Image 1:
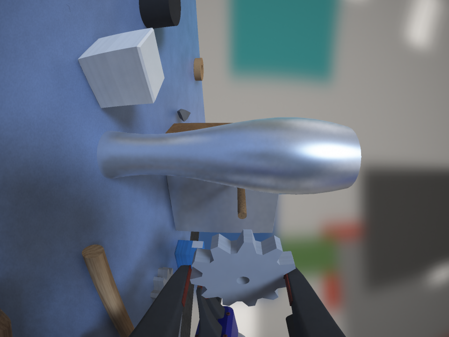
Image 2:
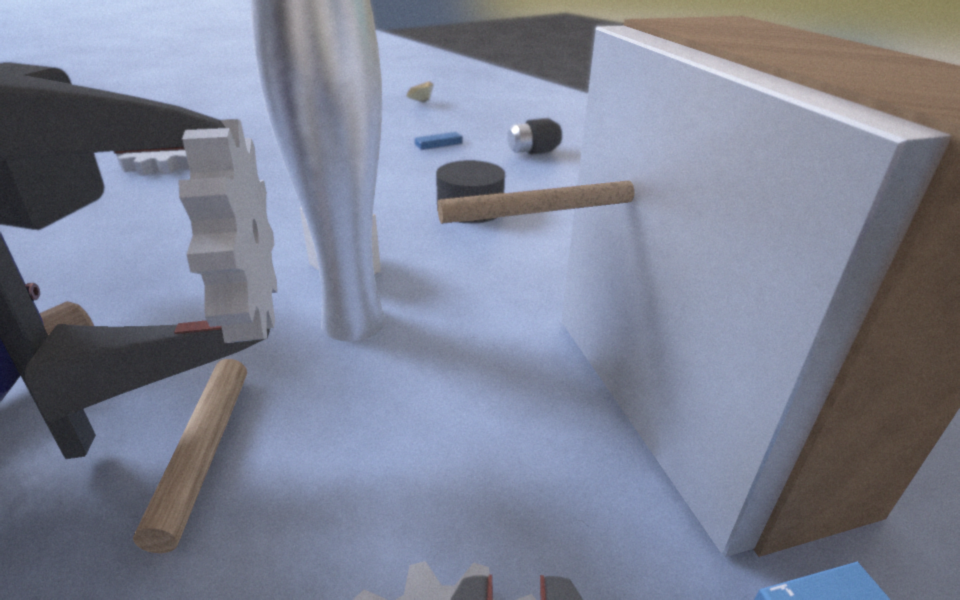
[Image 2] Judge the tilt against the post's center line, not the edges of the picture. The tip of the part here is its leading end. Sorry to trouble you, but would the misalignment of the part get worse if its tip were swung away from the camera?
No

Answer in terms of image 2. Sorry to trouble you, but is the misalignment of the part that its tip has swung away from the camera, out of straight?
No

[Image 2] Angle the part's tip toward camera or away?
away

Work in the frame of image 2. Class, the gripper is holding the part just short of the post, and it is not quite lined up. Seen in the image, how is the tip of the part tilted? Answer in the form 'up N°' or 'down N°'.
down 2°

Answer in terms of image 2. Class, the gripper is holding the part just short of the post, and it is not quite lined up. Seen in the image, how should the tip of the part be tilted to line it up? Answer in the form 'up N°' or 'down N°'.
up 2°

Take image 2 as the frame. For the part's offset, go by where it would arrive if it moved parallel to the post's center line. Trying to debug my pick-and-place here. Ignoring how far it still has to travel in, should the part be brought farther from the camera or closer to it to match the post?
Closer

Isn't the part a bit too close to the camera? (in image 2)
No
